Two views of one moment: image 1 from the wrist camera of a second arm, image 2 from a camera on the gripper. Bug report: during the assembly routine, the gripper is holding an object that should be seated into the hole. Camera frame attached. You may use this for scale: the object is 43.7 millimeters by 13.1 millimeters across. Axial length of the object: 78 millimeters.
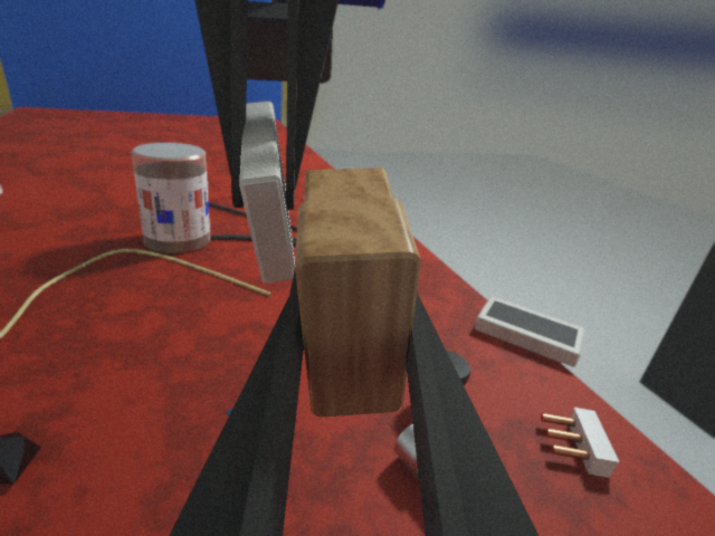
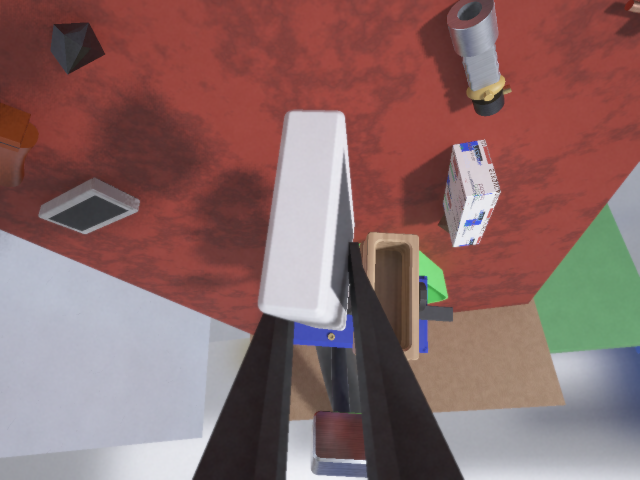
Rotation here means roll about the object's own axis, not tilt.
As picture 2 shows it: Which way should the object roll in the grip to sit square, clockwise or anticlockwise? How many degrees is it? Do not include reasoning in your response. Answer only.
Anticlockwise, 7 degrees

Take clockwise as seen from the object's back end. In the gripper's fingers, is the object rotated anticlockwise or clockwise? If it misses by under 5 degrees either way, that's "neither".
Clockwise

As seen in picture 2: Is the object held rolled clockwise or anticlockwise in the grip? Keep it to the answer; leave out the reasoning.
Clockwise

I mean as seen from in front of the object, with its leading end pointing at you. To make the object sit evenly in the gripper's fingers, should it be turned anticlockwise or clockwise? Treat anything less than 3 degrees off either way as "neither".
Clockwise
